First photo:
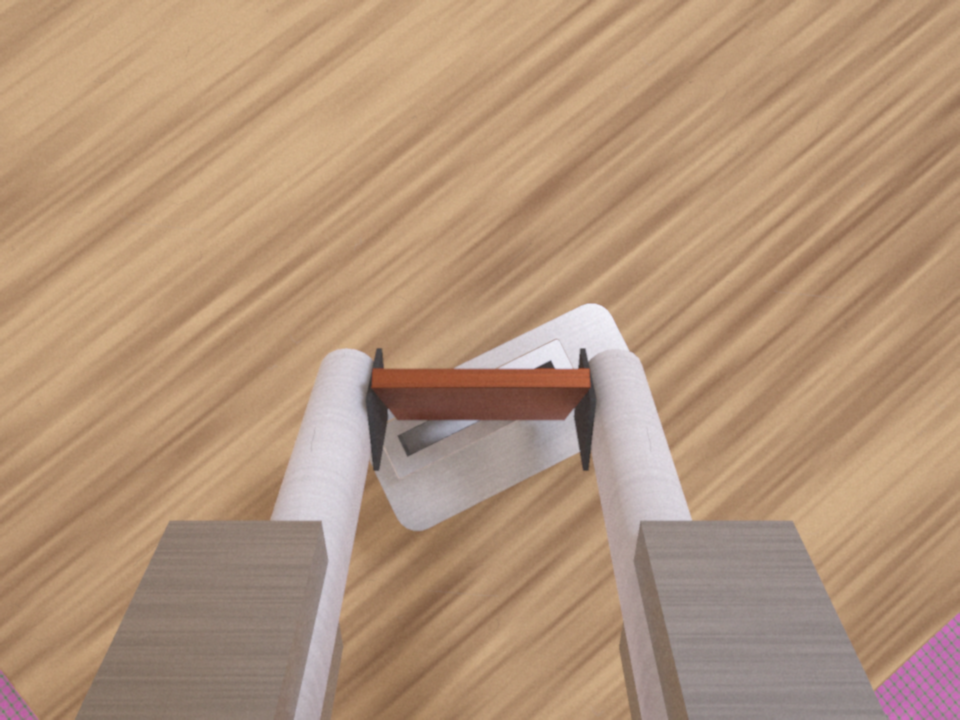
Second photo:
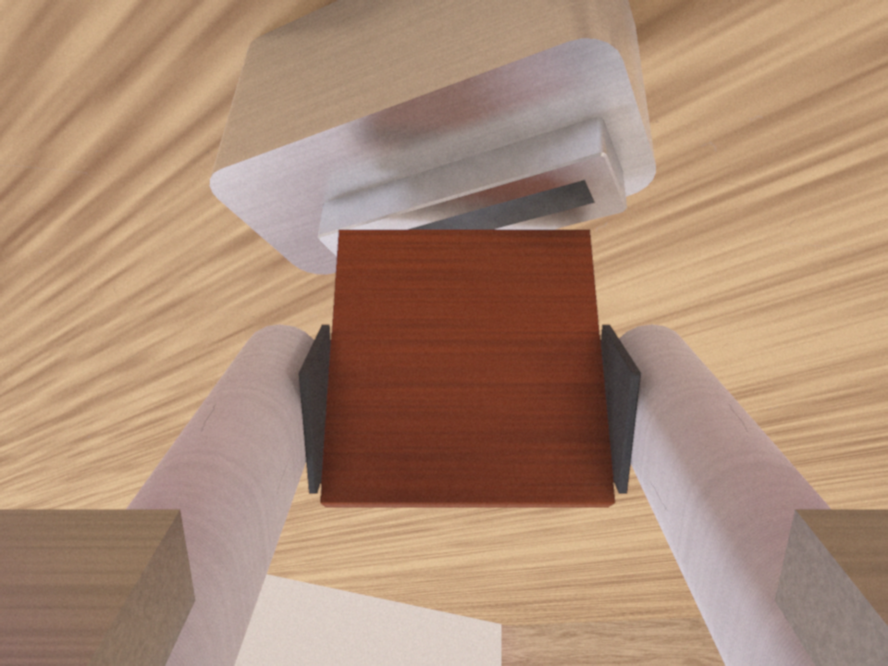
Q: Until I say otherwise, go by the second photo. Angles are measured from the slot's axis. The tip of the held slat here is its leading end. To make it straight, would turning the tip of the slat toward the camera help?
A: No
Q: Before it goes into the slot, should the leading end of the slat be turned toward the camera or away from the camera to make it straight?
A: away
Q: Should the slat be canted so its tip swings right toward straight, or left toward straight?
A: Right
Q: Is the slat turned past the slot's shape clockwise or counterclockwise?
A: clockwise
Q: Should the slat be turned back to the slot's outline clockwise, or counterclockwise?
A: counterclockwise
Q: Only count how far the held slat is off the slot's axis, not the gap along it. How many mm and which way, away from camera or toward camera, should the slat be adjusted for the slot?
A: 1.4 mm away from the camera.
